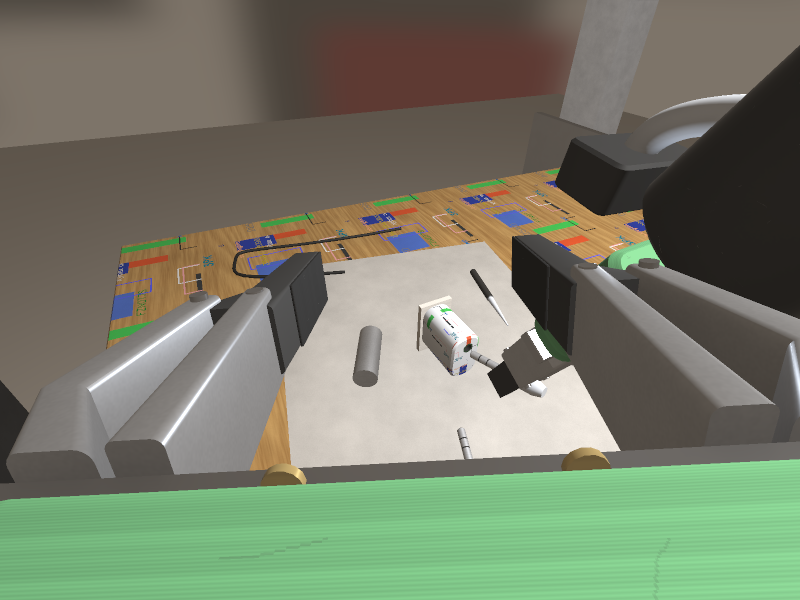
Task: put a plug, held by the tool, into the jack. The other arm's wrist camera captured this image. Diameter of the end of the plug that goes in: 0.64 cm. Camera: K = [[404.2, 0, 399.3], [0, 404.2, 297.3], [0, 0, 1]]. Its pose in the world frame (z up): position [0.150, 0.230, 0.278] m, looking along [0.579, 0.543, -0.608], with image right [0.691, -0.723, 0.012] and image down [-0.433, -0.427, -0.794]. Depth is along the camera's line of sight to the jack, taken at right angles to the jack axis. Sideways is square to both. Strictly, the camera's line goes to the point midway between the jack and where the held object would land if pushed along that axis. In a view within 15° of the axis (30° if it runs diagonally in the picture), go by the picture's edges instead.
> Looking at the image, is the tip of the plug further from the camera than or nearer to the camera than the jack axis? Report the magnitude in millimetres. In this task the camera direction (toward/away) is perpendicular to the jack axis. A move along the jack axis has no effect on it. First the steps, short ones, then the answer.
Tip at (471, 353), jack at (468, 348)
Gap along the axis ≈ 6.8 mm
Pushed straight in, it lands at (466, 348)
Its miss has a component of 0.6 px nearer to the camera
Scale that way ≈ 0.65 px/mm
Offset = 0.6 / 0.65 = 0.9 mm
Answer: 0.9 mm nearer
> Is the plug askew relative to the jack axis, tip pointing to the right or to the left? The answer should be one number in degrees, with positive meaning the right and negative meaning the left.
-17
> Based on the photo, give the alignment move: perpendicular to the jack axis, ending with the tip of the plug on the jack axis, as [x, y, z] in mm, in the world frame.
[1.3, -0.4, 0.0]
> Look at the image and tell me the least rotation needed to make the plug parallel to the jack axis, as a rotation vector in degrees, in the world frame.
[7, -2, -15]
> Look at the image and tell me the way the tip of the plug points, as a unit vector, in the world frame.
[0.05, 0.99, -0.14]
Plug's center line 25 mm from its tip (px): (496, 367)
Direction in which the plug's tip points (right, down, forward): [-0.68, -0.34, 0.65]
